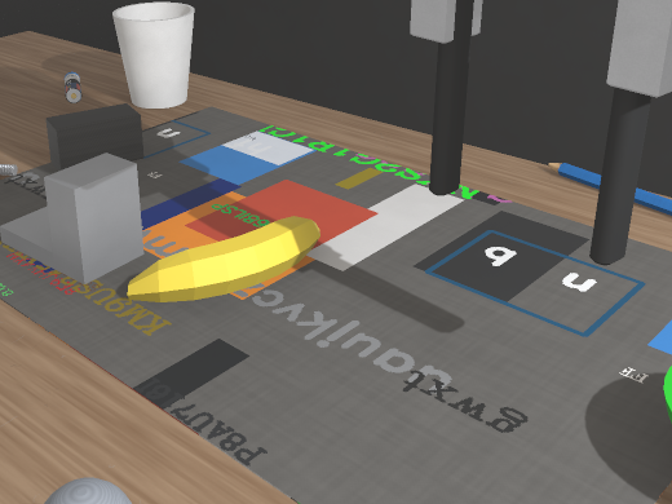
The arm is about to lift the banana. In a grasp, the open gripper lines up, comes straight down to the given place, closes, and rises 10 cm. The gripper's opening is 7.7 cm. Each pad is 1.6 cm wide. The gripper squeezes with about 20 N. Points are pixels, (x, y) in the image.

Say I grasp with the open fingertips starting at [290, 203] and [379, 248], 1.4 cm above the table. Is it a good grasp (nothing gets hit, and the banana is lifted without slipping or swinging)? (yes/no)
no
